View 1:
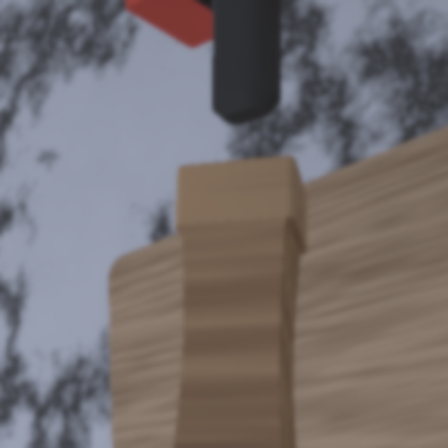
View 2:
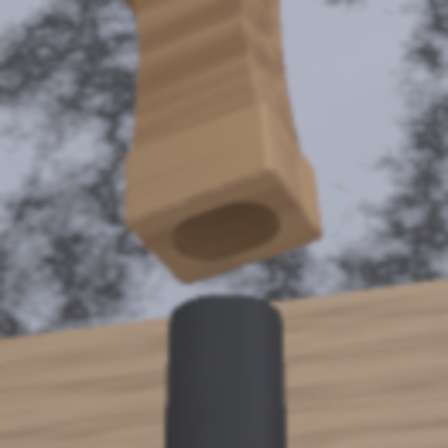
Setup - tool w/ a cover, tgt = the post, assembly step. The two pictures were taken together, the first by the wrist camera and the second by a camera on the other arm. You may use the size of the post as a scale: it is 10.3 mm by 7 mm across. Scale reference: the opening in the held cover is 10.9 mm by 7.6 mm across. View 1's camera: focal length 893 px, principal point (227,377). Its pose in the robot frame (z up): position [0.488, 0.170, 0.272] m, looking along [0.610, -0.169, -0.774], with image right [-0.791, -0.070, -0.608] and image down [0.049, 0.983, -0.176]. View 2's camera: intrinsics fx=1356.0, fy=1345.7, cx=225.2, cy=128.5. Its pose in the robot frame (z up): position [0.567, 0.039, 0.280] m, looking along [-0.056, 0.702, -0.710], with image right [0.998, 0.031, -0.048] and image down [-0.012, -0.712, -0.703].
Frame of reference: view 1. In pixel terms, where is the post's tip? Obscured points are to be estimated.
(245,116)
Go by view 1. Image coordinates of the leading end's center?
(244,181)
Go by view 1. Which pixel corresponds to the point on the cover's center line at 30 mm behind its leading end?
(239,396)
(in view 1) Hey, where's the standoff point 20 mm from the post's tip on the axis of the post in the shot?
(243,257)
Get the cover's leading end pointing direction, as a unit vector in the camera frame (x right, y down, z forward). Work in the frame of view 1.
[0.03, -0.97, 0.26]
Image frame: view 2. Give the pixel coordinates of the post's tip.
(225,306)
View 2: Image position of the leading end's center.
(225,232)
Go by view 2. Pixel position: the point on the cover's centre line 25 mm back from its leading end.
(212,51)
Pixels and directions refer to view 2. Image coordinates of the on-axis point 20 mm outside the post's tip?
(225,155)
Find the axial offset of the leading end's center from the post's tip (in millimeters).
9.3 mm
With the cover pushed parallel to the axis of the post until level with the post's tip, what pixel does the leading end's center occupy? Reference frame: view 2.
(225,306)
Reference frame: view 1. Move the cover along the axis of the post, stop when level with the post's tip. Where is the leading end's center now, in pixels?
(245,116)
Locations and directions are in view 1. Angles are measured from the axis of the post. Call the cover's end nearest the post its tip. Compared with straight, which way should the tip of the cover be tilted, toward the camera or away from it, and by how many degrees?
Toward the camera, 6°
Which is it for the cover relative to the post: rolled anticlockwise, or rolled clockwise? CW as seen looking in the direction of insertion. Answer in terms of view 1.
Clockwise
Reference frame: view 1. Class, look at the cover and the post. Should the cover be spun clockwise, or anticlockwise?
anticlockwise
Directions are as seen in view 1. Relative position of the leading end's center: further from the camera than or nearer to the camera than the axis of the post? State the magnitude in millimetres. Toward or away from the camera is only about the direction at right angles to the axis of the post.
0.0 mm
